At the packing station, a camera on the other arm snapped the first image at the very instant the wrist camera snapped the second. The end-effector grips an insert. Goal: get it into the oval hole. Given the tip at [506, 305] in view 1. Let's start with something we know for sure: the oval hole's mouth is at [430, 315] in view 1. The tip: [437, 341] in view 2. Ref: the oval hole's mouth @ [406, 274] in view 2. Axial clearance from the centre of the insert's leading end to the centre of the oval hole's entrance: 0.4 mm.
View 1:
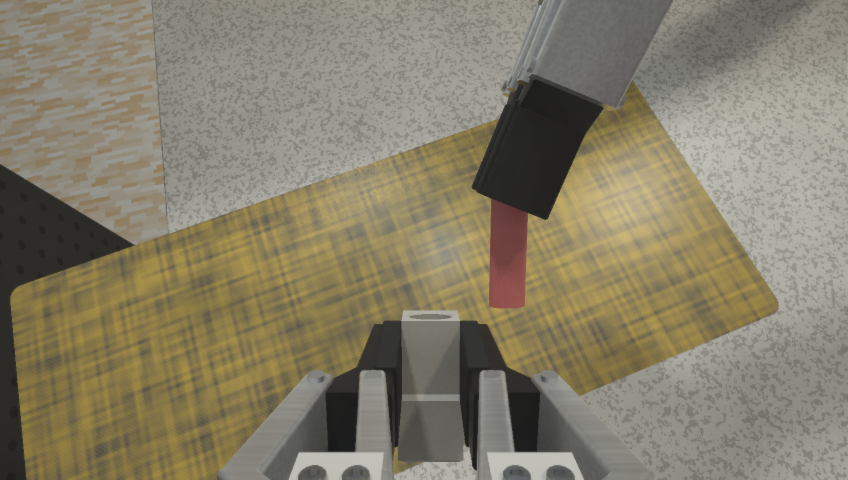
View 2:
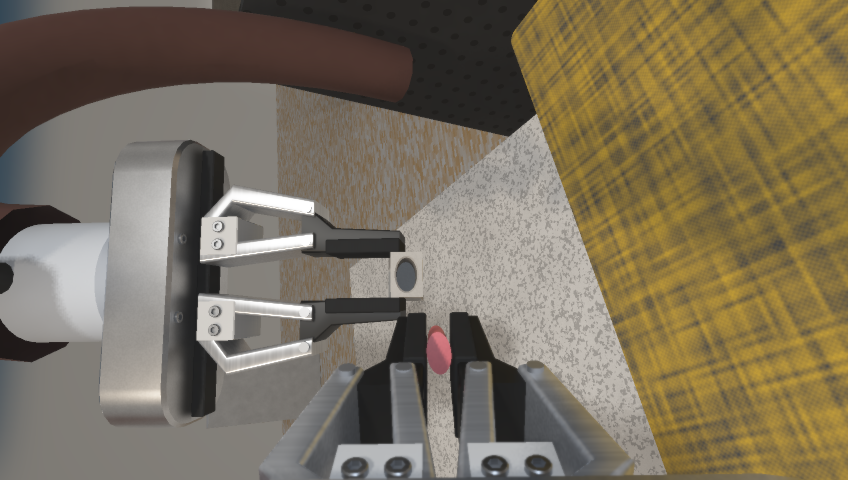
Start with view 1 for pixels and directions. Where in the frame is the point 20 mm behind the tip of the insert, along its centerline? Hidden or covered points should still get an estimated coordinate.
[508, 253]
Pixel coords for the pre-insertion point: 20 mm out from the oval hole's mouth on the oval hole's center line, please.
[430, 259]
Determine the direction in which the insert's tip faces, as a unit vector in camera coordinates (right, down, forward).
[0.00, 0.98, 0.18]
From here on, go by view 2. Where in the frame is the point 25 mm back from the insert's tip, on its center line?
[437, 346]
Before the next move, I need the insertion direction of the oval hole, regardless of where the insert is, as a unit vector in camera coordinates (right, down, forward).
[-0.05, 0.13, 0.99]
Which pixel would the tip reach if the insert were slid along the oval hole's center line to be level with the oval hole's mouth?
[437, 341]
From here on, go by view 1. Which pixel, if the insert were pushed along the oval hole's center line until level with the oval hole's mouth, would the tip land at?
[506, 306]
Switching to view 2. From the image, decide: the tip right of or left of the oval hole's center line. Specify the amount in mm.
13.2 mm right
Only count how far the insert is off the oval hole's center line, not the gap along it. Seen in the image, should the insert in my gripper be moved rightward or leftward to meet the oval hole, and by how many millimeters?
Leftward, 13.2 mm
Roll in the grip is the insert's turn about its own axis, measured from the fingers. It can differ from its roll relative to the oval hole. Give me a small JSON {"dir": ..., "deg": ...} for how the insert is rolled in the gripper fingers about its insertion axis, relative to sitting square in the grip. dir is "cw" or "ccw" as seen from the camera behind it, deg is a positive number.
{"dir": "ccw", "deg": 5}
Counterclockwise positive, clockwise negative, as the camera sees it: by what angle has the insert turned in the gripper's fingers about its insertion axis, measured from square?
5°
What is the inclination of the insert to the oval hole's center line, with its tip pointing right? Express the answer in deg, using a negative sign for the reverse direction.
+4
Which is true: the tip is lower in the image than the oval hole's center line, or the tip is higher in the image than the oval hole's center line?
lower
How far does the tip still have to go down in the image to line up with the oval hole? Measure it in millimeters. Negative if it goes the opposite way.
-28.7
